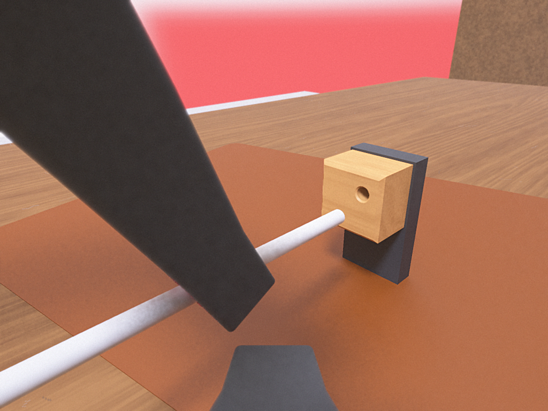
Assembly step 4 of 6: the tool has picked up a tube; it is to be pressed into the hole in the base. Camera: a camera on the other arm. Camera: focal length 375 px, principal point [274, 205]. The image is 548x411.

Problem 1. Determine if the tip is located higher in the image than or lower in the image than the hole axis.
lower
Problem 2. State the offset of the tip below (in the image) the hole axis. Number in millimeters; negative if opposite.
4.3
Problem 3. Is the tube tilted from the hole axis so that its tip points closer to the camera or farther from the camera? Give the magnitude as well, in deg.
8 degrees farther
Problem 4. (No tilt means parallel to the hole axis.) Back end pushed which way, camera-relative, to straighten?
Away from the camera.
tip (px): [338, 216]
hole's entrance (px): [362, 194]
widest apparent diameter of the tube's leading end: 15 px
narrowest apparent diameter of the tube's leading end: 12 px
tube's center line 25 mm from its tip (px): [303, 234]
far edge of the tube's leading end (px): [332, 219]
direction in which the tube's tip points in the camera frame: [0.66, -0.25, 0.71]
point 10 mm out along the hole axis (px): [348, 200]
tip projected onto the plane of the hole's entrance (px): [364, 203]
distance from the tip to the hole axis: 4.4 mm
